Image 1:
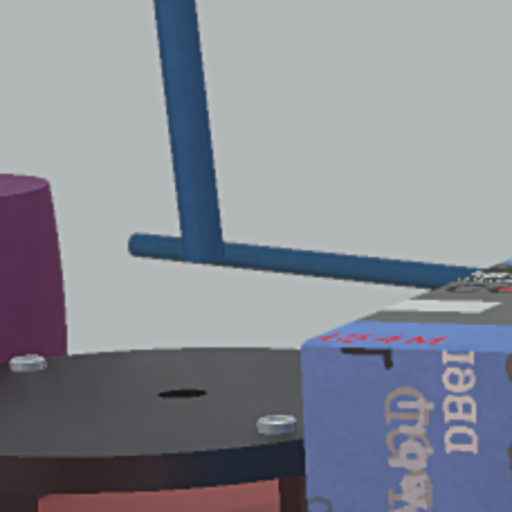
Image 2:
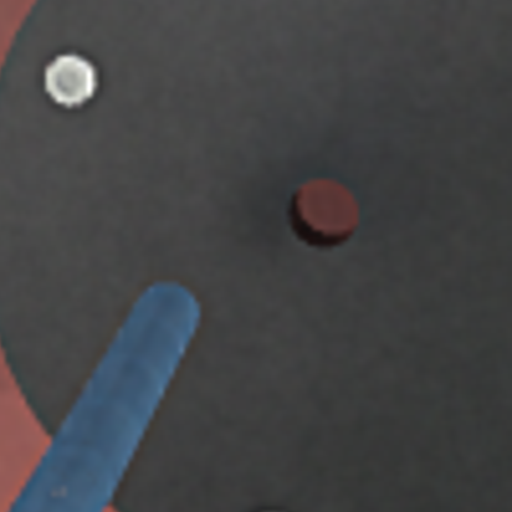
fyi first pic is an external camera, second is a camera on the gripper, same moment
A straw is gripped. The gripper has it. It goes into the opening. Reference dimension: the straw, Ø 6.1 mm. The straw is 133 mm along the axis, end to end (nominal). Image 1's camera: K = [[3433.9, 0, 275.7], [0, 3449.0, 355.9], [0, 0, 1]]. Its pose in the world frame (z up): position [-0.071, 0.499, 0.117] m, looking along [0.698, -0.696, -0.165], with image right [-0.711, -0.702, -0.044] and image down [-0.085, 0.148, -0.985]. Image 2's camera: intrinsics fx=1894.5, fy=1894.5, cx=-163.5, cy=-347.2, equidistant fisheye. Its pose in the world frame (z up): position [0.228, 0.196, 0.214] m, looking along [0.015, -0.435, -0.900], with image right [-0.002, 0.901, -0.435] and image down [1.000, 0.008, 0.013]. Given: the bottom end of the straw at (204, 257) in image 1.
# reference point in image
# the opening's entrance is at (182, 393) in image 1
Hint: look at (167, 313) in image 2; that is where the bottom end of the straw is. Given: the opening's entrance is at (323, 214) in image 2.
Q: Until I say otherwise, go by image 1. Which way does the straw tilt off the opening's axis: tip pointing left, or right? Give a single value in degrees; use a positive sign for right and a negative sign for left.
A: 4
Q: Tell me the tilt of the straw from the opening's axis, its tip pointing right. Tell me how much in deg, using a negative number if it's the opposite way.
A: 4
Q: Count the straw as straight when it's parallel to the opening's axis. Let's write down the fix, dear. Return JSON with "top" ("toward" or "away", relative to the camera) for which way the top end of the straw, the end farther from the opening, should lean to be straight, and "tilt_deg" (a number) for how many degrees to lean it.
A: {"top": "away", "tilt_deg": 5}
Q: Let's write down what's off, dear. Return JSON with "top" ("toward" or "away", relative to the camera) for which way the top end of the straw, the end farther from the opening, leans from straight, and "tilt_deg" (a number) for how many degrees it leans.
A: {"top": "toward", "tilt_deg": 5}
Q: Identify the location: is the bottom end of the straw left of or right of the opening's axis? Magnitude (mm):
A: Right, 4.2 mm
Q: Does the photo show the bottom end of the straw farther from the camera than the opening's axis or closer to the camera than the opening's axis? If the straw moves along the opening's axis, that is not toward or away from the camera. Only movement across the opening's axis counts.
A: Farther
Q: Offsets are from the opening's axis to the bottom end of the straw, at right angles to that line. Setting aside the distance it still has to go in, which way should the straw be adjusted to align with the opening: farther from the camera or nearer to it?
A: Nearer
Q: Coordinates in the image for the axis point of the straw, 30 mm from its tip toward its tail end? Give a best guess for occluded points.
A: (181, 56)
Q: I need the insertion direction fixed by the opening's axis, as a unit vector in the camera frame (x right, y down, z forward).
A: [0.04, 0.99, 0.17]
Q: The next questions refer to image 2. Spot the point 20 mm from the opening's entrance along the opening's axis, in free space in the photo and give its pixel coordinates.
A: (279, 276)
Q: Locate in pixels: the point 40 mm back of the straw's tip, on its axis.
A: (72, 483)
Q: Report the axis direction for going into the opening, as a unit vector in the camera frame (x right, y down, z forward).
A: [0.43, -0.01, 0.90]
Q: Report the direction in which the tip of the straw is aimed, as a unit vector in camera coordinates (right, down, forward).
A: [0.34, 0.00, 0.94]
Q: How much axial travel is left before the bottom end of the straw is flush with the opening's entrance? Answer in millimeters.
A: 18.2 mm
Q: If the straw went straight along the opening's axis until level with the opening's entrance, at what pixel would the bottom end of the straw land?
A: (215, 255)
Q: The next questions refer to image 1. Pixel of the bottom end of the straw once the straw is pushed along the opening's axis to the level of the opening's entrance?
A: (210, 378)
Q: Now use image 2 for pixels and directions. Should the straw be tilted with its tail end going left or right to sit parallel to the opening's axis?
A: Left
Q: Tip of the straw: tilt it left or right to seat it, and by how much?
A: Right by 6°
